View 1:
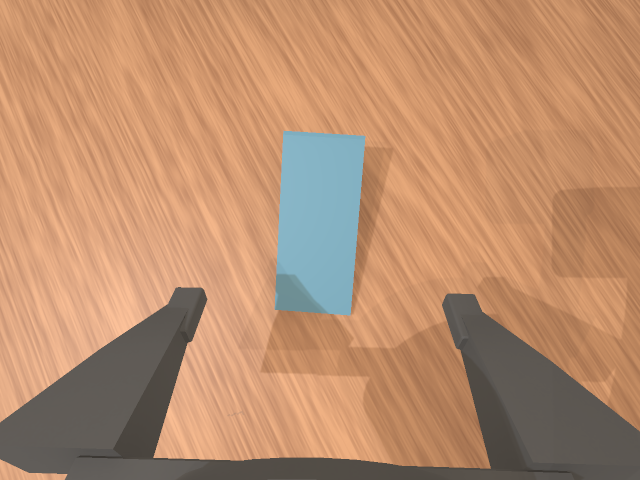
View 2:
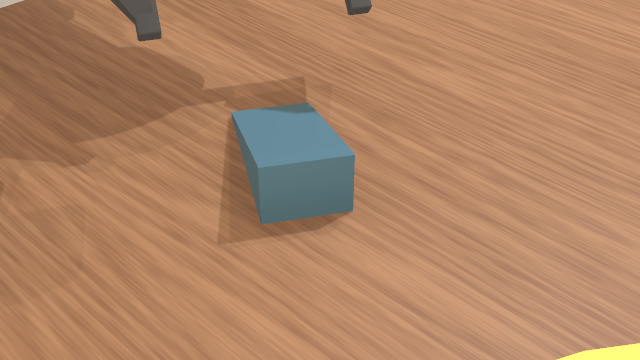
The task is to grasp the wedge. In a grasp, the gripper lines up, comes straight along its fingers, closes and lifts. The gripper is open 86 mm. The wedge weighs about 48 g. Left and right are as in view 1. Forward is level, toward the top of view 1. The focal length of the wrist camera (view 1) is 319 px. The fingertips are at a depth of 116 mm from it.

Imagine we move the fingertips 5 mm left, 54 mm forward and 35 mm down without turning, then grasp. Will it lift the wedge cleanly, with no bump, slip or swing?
Yes.

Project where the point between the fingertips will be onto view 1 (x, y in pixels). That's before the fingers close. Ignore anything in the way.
(313, 185)

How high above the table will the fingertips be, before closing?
18 mm
